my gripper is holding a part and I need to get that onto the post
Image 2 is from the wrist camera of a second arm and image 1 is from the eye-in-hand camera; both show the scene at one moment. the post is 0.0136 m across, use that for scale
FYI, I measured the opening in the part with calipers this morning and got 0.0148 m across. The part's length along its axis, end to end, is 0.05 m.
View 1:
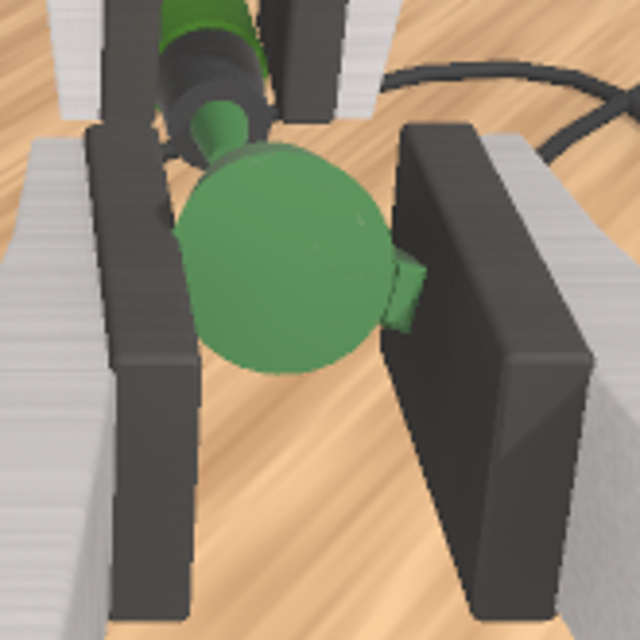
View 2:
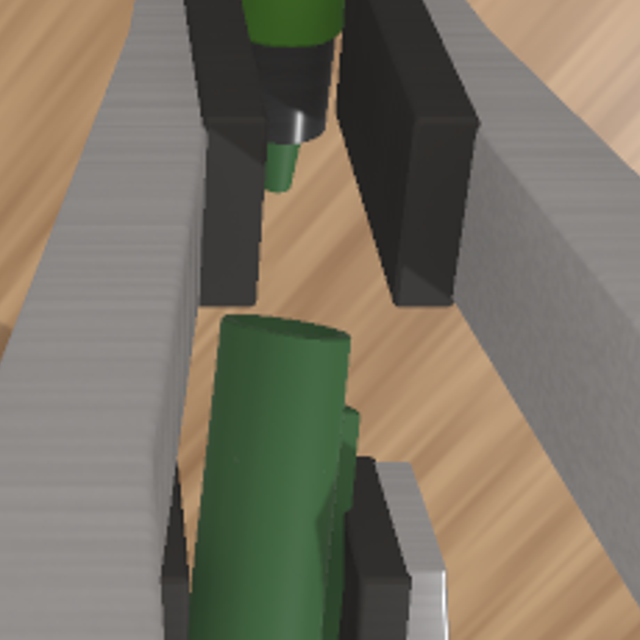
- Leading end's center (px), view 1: [270, 226]
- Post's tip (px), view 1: [228, 161]
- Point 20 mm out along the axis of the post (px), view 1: [250, 248]
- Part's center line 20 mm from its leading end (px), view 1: [273, 238]
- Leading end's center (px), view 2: [285, 325]
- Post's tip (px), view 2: [275, 185]
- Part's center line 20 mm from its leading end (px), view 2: [269, 476]
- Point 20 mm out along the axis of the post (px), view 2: [269, 315]
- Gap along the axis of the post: 20.0 mm
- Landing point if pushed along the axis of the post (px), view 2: [292, 194]
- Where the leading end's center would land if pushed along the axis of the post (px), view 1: [246, 140]
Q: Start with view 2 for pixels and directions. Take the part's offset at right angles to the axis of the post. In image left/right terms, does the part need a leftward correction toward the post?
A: Yes
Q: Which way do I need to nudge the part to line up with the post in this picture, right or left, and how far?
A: Left, 2.3 mm
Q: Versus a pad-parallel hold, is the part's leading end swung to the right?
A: Yes
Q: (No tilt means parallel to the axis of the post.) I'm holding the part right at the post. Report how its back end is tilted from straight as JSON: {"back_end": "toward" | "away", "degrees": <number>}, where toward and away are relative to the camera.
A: {"back_end": "toward", "degrees": 26}
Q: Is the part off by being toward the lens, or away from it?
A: Toward the lens, 2.2 mm.
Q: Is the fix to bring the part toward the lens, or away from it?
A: Away from the lens, 2.2 mm.
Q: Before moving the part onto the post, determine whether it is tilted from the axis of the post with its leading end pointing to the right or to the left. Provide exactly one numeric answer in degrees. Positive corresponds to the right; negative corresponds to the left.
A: 3
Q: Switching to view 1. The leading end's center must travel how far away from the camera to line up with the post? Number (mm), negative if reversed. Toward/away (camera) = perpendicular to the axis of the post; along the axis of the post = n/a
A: 2.0
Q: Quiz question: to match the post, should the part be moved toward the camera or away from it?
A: Away from it
